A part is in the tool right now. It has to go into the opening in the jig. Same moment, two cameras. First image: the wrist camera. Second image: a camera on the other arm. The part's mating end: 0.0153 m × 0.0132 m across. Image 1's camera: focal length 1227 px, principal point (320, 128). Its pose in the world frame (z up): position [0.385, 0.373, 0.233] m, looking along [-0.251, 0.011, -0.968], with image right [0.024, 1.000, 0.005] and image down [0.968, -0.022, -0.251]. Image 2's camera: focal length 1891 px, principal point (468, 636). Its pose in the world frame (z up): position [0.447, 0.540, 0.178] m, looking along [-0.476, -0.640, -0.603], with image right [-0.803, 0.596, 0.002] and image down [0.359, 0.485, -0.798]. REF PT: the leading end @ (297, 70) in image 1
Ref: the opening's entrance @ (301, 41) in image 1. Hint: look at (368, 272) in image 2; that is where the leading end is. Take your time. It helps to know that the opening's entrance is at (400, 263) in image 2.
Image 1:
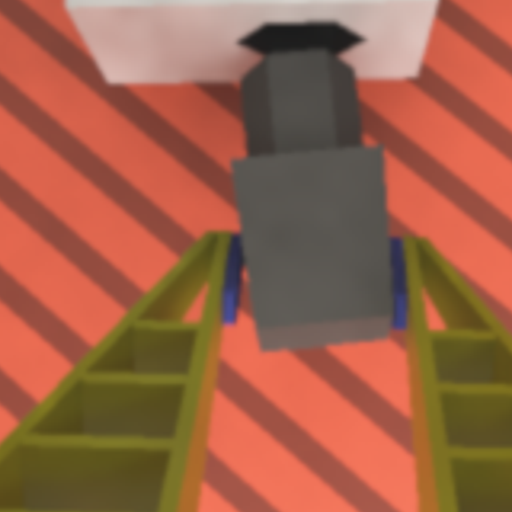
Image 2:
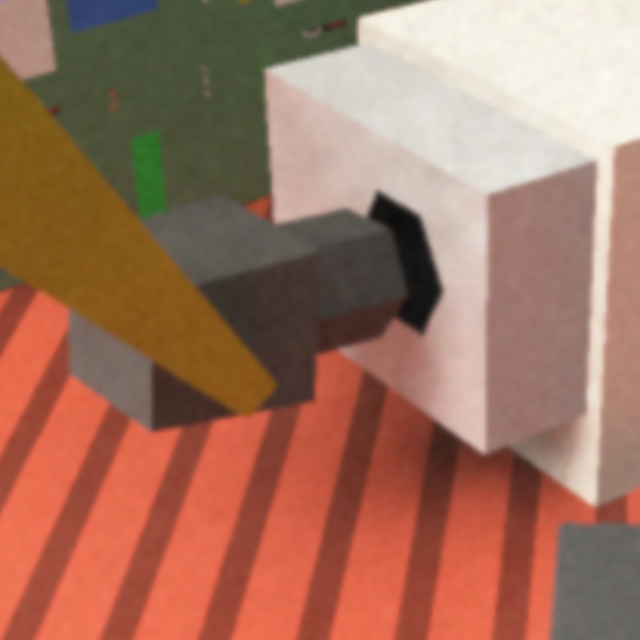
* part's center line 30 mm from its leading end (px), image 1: (320, 293)
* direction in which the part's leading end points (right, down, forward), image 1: [-0.10, -0.93, 0.35]
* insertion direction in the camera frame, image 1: [-0.02, -0.97, 0.25]
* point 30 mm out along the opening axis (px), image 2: (175, 336)
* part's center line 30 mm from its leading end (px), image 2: (149, 327)
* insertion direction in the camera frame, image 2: [0.80, -0.36, 0.48]
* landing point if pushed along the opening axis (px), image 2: (396, 262)
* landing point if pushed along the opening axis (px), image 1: (296, 41)

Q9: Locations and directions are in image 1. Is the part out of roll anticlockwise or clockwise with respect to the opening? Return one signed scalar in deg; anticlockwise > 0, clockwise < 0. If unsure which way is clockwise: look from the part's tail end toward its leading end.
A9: 0

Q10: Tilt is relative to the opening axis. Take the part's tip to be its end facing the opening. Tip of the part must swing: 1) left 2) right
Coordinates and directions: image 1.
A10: 2

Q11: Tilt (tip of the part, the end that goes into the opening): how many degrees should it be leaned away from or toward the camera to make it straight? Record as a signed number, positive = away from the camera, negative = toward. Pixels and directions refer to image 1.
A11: -6°

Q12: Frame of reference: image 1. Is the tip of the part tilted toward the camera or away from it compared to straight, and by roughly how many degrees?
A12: Away from the camera, 6°

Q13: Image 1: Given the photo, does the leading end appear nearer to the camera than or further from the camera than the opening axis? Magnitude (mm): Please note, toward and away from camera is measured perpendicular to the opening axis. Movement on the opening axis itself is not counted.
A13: further, 0.2 mm

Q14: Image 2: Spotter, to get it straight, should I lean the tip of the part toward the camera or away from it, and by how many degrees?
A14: Toward the camera, 7°

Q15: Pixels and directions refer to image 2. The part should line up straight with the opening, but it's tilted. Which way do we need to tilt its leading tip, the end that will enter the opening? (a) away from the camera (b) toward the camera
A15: b
